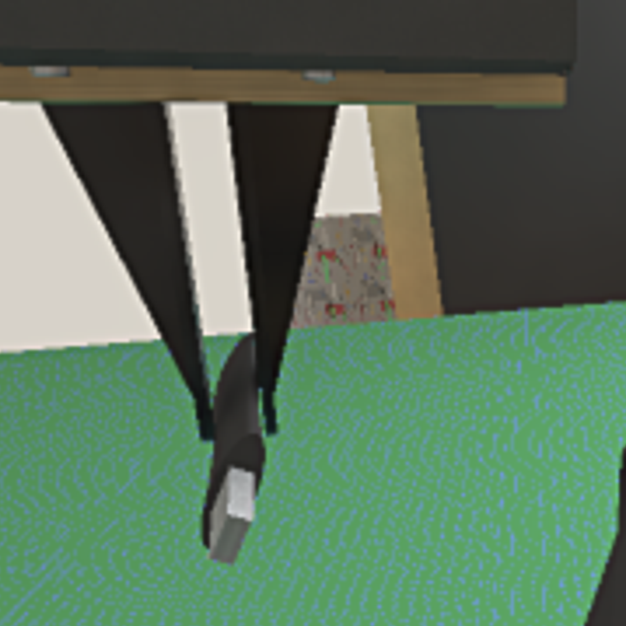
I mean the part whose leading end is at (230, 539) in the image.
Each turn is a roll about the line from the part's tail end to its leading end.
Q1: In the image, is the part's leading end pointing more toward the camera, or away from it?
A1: toward
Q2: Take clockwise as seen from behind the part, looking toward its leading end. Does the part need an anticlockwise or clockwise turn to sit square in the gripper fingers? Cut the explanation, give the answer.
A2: clockwise
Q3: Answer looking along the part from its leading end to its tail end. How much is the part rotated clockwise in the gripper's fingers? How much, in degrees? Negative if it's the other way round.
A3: 25
